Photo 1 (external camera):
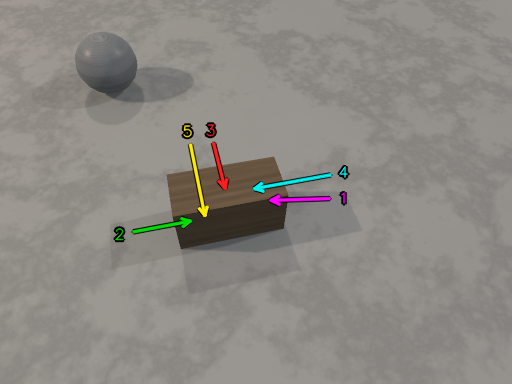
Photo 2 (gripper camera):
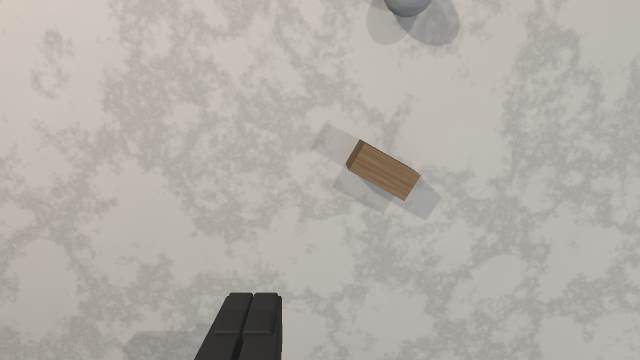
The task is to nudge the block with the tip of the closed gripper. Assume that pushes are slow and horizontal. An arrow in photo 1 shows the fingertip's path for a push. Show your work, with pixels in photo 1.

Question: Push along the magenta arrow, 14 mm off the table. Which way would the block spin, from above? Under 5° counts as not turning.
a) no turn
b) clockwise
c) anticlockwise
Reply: Center of mass: (227, 202)
Path: (329, 198) to (271, 200)
The line of the push goes through the center of mass.
That leaves almost no lever to turn it.
Answer: a
